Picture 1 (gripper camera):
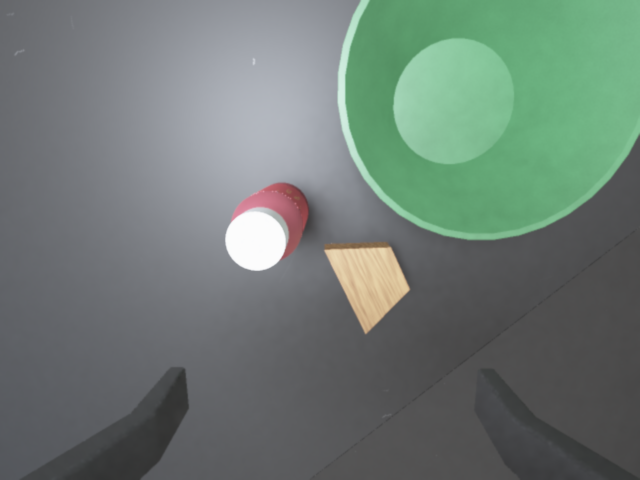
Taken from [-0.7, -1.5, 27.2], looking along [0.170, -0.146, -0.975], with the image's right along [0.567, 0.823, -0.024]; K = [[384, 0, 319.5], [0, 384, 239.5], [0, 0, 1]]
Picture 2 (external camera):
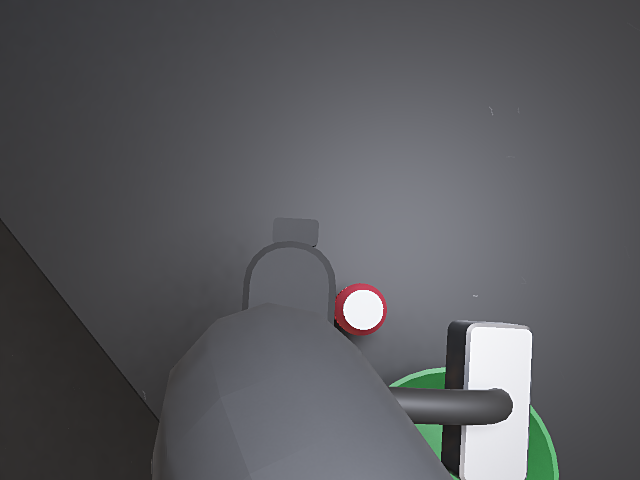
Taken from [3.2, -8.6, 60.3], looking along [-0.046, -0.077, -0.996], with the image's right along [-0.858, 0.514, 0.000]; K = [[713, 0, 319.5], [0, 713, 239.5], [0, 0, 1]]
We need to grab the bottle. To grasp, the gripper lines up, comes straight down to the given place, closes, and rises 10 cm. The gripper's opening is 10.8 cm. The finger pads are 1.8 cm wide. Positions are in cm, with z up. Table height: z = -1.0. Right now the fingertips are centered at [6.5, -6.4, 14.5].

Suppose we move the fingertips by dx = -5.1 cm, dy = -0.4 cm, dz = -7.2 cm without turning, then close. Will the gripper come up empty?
No
